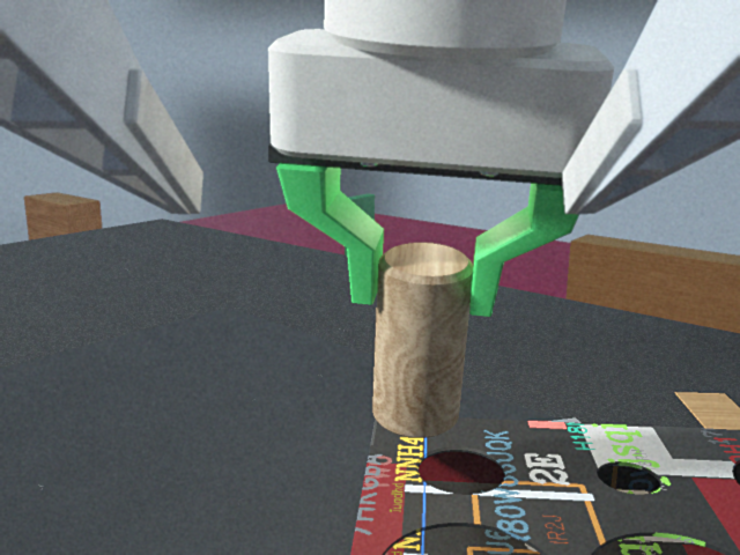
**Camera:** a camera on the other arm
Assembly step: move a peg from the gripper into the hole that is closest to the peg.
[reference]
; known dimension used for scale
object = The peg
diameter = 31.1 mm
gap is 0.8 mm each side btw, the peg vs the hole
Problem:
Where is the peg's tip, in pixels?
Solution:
x=415, y=414
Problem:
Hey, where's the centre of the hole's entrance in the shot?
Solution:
x=461, y=469
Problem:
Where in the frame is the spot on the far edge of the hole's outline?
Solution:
x=460, y=448
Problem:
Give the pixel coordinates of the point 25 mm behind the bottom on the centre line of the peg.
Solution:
x=419, y=355
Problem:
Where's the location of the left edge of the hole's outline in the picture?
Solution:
x=418, y=466
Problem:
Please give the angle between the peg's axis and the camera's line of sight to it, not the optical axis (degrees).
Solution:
54 degrees
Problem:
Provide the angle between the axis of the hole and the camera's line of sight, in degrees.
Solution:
60 degrees
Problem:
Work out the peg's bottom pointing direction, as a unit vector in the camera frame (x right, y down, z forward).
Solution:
[-0.04, 0.91, 0.42]
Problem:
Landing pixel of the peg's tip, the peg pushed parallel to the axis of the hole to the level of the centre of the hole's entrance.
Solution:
x=413, y=475
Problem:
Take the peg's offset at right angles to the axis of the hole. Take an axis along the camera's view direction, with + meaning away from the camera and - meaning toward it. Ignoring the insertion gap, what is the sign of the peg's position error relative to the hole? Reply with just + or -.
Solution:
-
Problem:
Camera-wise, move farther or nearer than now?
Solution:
Farther
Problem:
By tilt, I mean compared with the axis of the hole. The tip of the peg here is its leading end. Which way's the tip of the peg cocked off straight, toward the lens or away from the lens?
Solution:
Away
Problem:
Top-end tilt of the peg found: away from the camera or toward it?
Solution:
The top end is tilted 10° toward the camera.
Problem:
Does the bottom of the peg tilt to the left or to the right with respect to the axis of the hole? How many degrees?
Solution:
Left, 2 degrees
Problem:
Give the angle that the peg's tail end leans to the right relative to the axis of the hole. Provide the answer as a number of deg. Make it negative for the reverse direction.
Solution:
2
